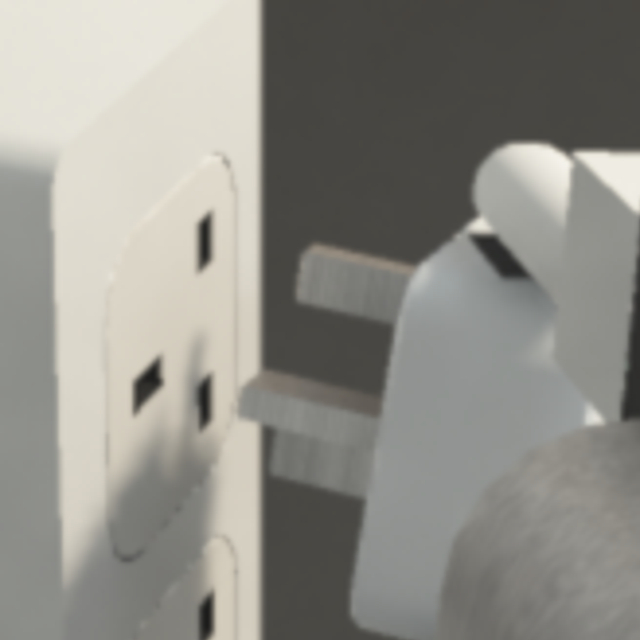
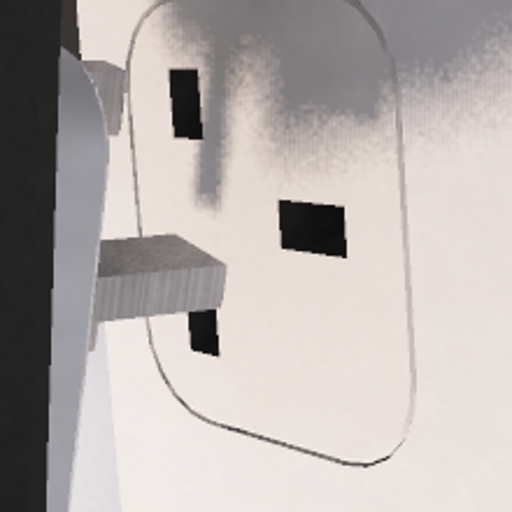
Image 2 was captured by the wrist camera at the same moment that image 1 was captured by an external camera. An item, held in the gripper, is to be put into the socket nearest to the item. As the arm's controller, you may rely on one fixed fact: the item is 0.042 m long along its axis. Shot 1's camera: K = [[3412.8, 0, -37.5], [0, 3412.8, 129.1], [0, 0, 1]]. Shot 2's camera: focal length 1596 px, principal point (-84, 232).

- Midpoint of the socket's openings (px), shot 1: (173, 356)
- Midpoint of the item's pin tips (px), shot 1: (266, 377)
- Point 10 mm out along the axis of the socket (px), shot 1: (250, 372)
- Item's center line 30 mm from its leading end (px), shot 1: (513, 437)
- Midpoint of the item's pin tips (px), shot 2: (156, 241)
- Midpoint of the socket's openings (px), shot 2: (256, 221)
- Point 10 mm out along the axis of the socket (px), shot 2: (172, 239)
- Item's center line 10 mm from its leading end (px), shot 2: (60, 250)
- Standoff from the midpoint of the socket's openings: 12.0 mm
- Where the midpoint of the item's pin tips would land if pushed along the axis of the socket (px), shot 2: (258, 219)
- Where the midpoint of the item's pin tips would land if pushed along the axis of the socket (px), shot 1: (172, 358)
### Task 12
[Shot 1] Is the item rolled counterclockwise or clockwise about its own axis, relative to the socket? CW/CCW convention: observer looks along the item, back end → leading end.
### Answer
Clockwise
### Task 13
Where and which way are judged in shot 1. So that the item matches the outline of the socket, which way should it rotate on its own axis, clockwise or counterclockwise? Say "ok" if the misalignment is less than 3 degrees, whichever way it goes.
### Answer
Counterclockwise
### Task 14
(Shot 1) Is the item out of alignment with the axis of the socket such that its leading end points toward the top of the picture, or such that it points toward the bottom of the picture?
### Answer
Up
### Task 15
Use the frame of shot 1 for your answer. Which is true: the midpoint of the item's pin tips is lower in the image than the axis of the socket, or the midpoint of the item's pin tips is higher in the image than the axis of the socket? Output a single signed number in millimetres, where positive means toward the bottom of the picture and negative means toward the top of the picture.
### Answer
0.2
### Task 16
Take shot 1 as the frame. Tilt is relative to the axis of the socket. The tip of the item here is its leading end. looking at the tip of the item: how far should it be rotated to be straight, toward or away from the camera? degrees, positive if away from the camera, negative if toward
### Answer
+5.9°
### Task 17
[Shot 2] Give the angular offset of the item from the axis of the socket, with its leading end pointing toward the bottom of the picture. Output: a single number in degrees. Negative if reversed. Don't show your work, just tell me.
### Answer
5.6
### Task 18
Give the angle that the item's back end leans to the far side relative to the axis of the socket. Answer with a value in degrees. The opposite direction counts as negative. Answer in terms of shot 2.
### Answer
2.9
